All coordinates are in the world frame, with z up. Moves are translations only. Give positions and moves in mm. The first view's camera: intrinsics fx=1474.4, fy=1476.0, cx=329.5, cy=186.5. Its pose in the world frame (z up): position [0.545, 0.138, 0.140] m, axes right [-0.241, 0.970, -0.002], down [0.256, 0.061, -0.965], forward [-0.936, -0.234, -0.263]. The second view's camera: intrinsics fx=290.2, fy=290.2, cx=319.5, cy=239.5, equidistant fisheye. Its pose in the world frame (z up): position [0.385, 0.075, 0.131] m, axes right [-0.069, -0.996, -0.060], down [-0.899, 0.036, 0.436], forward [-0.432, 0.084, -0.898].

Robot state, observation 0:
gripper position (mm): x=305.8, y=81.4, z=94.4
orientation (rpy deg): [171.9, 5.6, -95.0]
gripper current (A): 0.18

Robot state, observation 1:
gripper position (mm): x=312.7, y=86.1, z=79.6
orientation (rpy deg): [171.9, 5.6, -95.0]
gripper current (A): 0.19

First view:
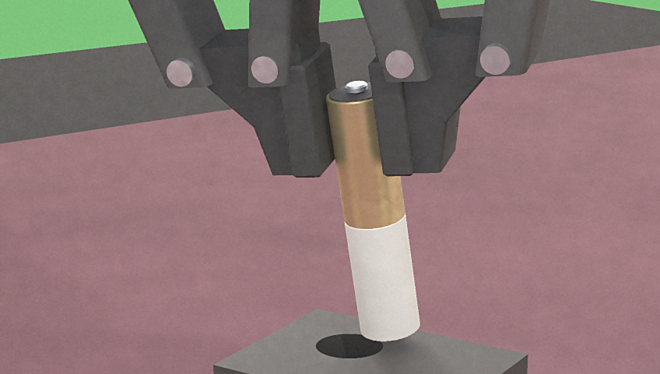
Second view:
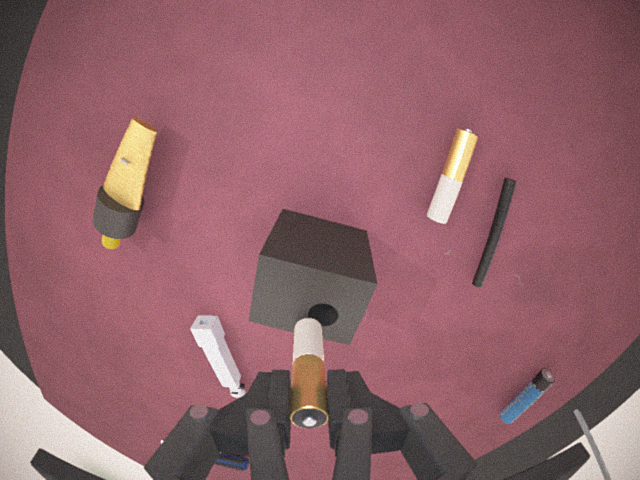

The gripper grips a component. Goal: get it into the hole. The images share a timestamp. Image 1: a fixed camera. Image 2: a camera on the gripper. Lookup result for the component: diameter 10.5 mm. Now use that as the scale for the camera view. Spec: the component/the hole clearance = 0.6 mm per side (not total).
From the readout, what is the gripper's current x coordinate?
312.7 mm

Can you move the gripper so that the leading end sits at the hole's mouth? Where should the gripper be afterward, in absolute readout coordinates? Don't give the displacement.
x=318.2, y=80.0, z=78.0

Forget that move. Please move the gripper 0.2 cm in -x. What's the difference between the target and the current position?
x=-2.0, y=0.0, z=0.0

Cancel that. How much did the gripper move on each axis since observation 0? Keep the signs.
x=6.9, y=4.7, z=-14.8
